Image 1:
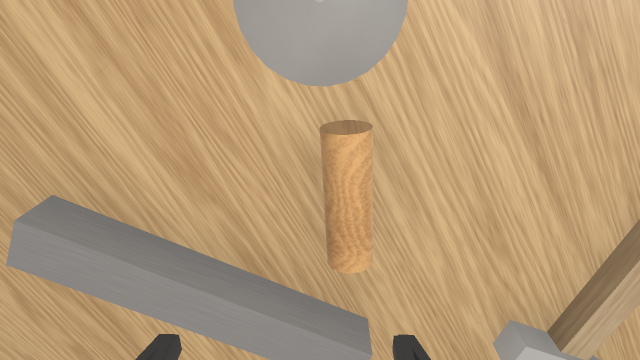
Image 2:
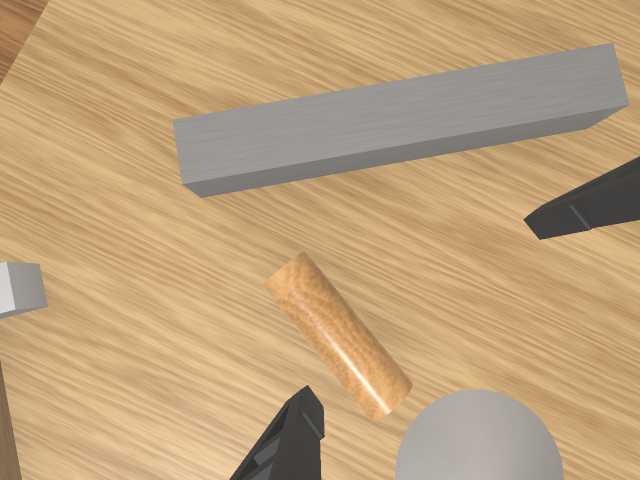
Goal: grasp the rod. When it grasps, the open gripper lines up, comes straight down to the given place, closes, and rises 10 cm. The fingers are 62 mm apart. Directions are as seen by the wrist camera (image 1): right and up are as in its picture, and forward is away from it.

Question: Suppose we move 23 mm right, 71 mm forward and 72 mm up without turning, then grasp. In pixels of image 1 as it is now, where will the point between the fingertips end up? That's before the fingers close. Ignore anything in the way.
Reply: [347, 127]

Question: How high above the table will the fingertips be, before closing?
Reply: 7 mm

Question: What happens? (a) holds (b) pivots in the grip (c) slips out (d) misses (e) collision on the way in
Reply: a
